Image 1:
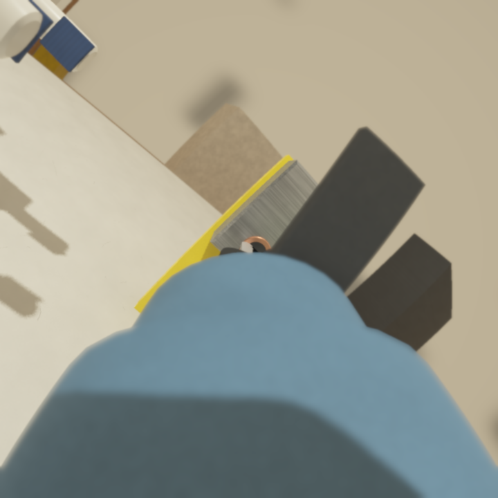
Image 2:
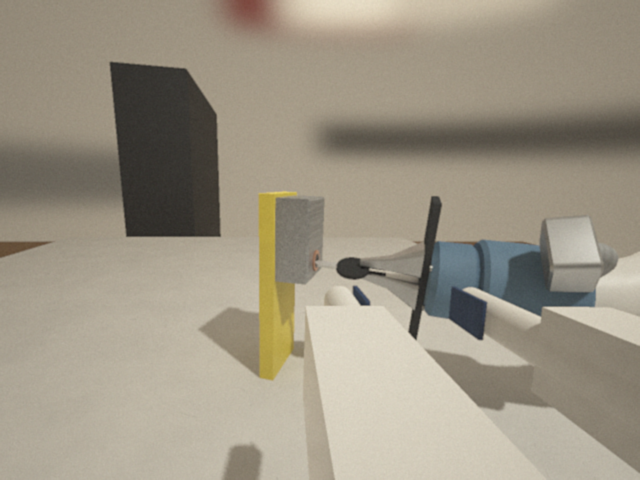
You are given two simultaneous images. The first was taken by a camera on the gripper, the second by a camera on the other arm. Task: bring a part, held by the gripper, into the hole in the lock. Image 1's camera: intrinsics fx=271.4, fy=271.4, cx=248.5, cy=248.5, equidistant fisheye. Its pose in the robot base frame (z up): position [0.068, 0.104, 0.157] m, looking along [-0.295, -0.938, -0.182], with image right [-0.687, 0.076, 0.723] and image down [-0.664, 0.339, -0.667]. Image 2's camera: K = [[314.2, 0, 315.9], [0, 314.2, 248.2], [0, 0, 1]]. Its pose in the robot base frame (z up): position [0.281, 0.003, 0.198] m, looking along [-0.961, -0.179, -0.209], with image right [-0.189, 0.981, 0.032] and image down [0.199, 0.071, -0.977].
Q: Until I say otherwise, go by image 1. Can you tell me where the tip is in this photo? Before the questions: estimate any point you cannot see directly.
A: (246, 244)
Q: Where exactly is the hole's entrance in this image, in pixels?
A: (255, 252)
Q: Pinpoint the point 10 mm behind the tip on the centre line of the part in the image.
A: (246, 250)
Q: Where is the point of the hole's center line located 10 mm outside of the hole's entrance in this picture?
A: (256, 257)
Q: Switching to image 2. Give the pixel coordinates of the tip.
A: (315, 262)
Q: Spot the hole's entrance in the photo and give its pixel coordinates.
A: (316, 260)
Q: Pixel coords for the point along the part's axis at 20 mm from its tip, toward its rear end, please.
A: (337, 265)
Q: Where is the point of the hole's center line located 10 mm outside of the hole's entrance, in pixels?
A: (328, 261)
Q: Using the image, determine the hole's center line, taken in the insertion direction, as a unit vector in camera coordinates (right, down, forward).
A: [-0.97, -0.08, 0.24]
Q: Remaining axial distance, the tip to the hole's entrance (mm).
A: 0.2 mm
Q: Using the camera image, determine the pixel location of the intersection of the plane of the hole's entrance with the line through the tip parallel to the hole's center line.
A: (314, 262)
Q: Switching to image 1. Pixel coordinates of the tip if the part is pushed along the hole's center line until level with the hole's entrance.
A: (246, 244)
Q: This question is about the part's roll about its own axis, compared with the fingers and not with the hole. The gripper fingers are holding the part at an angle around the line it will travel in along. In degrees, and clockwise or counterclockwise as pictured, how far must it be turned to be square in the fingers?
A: 8 degrees, clockwise
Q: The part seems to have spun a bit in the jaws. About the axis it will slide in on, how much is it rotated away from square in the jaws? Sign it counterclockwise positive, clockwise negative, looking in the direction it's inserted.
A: 8°
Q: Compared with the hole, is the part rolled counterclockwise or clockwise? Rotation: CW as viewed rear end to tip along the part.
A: counterclockwise
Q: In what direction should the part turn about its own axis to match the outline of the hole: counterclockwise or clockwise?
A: clockwise
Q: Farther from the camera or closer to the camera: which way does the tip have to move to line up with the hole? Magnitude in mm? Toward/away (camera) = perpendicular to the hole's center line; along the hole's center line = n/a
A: 5.5 mm farther
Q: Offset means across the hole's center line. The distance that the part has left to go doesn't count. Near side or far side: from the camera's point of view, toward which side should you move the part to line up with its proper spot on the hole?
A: Far side
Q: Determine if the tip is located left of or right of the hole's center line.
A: left
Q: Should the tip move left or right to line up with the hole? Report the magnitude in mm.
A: 4.3 mm right
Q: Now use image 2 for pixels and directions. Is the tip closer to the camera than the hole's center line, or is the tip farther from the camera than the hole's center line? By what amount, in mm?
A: 6.7 mm closer
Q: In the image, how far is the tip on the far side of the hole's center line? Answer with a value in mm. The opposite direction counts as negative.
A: -6.7
